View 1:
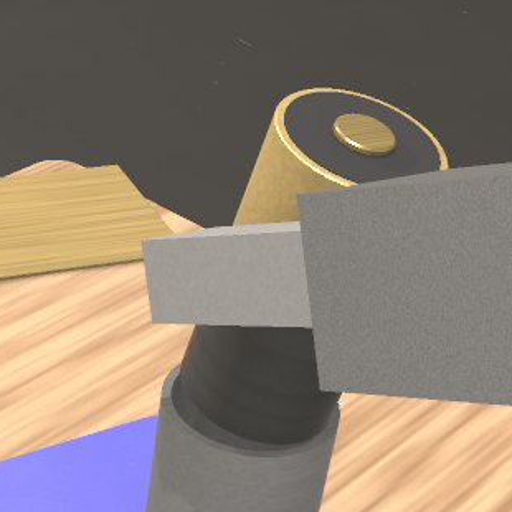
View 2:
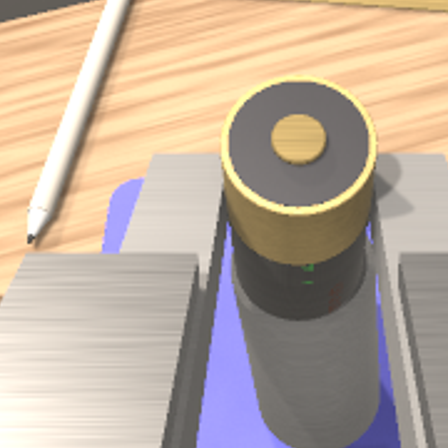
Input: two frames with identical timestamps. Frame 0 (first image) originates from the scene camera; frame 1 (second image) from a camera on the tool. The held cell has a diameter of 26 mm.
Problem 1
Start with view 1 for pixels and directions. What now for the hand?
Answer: Tilt the held cell's rear end 10.0° left and 5.0° to the far side, pivoting on its bottom. Move the held cell 1.2 mm to the far side. Then guide it straight in.
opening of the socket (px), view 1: (250, 401)
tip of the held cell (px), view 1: (255, 389)
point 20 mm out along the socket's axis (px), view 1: (268, 299)
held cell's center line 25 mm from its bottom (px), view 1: (305, 272)
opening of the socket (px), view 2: (302, 262)
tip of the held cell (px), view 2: (298, 258)
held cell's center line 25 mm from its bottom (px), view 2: (298, 205)
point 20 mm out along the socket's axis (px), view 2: (295, 205)
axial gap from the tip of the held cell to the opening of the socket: 3.4 mm
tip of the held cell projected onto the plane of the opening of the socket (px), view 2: (299, 267)
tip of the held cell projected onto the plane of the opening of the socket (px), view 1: (252, 405)
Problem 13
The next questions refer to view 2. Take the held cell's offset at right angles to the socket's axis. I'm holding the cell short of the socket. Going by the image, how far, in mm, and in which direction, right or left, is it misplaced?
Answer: 0.6 mm, left
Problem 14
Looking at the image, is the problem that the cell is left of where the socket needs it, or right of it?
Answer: It's left of it.
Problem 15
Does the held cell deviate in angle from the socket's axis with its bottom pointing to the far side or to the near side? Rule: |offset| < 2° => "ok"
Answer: far side
